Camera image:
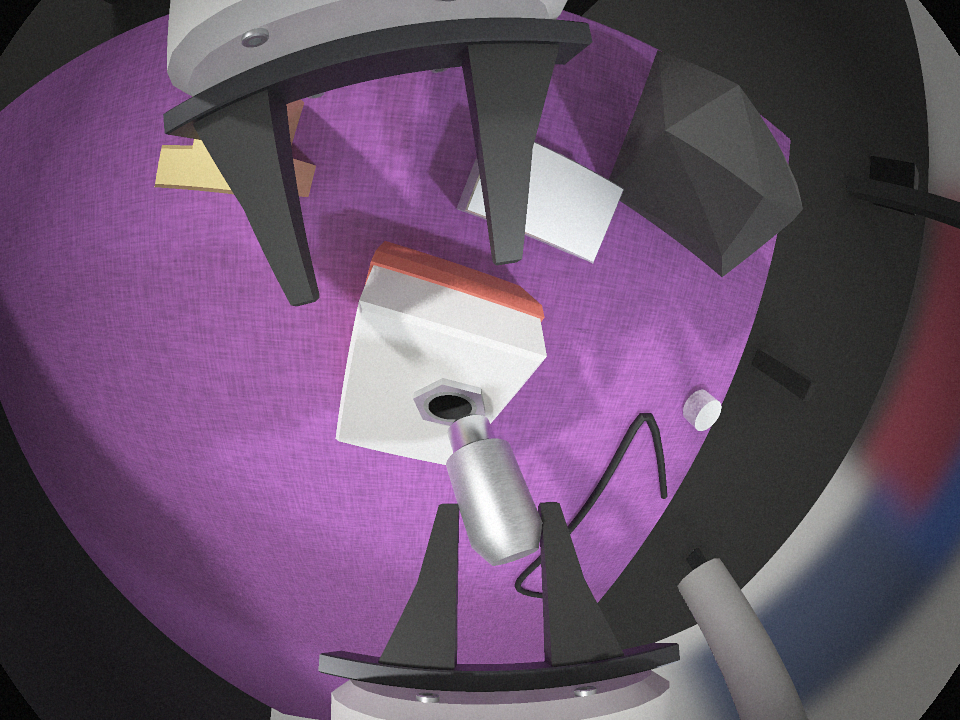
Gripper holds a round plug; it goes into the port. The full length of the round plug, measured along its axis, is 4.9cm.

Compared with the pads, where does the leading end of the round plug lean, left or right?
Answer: Left

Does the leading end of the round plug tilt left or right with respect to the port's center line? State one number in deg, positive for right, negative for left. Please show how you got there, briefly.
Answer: Leading end at [466, 422]
30 mm back along its center line: [494, 500]
If it were straight, that would be at [464, 504]
The difference has a component of 29.5 px right
At about 3.27 px/mm, that's 29.5 / 3.27 = 9.0 mm
Its rear end leans asin(9.0 / 30) = 17° that way, so its leading end points left
So: -17

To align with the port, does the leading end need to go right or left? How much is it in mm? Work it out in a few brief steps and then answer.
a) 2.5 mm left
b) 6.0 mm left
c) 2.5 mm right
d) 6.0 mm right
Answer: Leading end at [466, 422], port at [450, 407]
Gap along the axis ≈ 6.1 mm
Pushed straight in, it lands at [466, 408]
Its miss has a component of 16.8 px right
Scale that way ≈ 2.79 px/mm
Offset = 16.8 / 2.79 = 6.0 mm
So: b
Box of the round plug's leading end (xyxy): [451, 413, 481, 431]
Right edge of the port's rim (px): [471, 408]
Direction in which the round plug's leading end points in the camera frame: [-0.30, -0.71, 0.64]
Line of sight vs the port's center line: 56°
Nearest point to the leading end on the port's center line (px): [449, 422]
